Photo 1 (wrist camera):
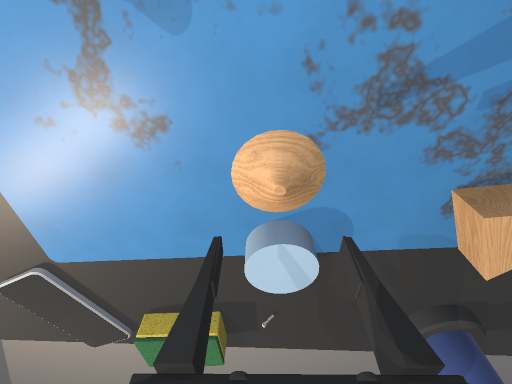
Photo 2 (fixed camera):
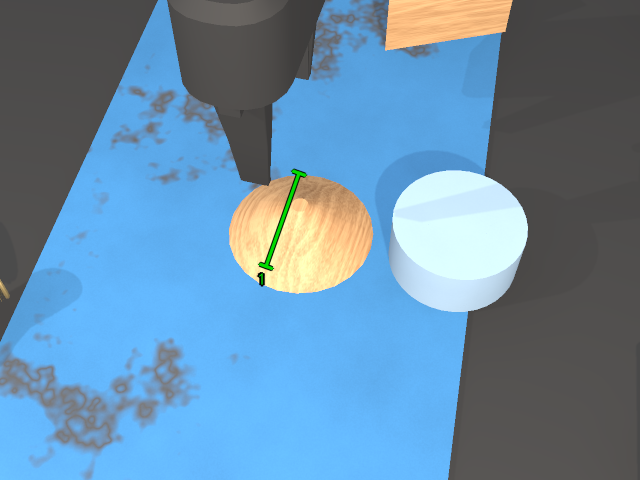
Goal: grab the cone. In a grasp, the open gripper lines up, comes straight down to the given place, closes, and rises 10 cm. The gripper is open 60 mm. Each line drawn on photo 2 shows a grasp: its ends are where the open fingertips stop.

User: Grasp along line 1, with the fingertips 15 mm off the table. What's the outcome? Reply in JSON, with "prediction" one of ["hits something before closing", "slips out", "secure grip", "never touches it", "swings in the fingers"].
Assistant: {"prediction": "slips out"}
